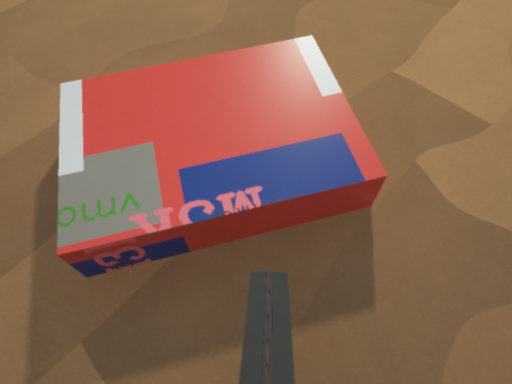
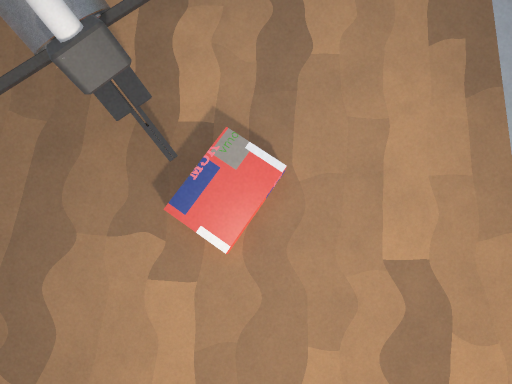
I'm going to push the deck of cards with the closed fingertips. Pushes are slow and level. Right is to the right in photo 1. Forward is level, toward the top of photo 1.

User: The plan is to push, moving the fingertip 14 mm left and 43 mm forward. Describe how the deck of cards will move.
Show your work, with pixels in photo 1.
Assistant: The push goes from (268, 305) to (218, 152).
In photo 1, it goes mostly up.
The center of mass is at (211, 143). Projected to the push's height, it's at (210, 135).
The push's line passes through the center of mass.
Pushing up, through the center of mass, slides it with almost no turn.
Answer: It slides along with almost no turn.

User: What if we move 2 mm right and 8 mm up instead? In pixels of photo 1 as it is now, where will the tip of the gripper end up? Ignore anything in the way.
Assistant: (280, 296)
